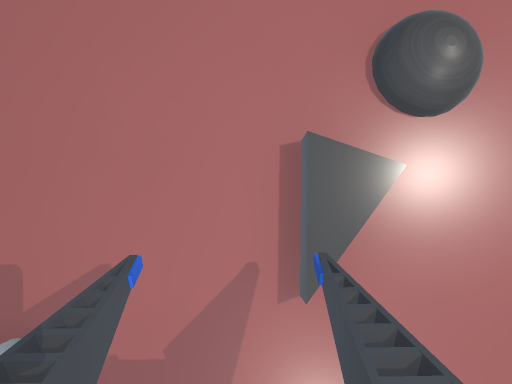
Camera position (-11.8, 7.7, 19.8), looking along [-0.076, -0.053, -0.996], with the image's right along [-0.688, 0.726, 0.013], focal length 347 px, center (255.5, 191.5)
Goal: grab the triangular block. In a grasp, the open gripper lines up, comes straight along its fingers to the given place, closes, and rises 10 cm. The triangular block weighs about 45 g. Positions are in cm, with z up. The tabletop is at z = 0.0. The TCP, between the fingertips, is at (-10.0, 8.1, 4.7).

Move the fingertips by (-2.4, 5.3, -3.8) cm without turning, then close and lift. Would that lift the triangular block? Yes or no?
Yes
